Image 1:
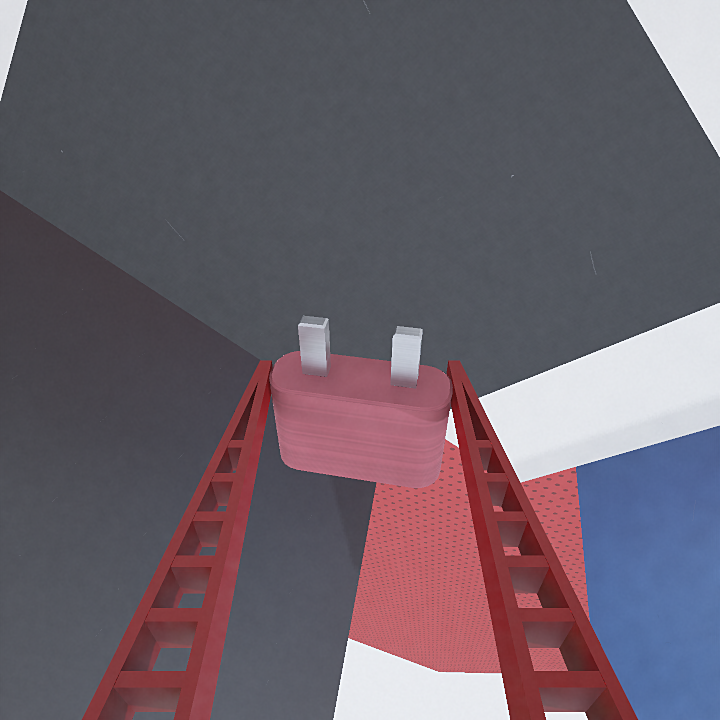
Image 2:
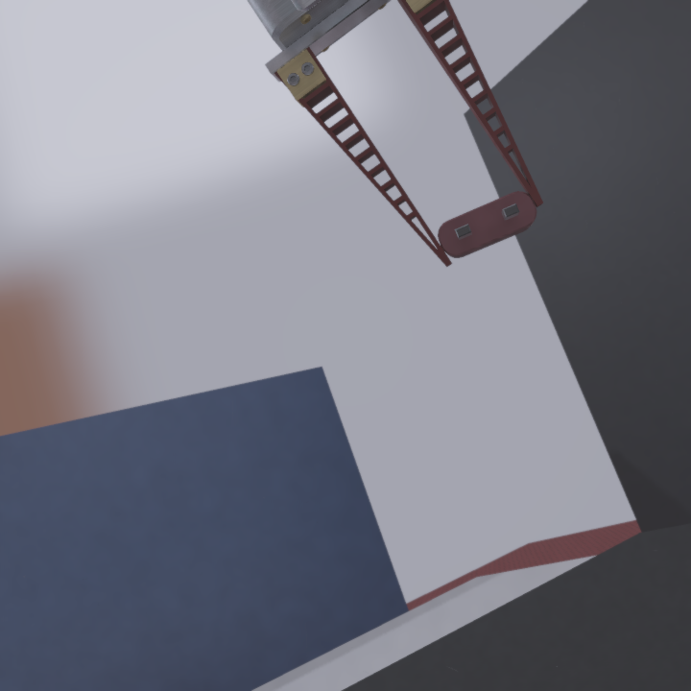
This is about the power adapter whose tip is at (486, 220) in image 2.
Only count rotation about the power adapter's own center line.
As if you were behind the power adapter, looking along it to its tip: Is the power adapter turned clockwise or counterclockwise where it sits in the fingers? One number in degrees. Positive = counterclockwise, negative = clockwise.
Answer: 11

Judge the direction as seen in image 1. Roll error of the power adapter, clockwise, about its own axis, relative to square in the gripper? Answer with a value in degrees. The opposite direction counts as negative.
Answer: 11

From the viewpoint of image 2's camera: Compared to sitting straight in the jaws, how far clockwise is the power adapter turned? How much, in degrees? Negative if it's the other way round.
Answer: 11

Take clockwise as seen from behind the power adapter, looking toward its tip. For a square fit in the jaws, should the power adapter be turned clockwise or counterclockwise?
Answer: Clockwise
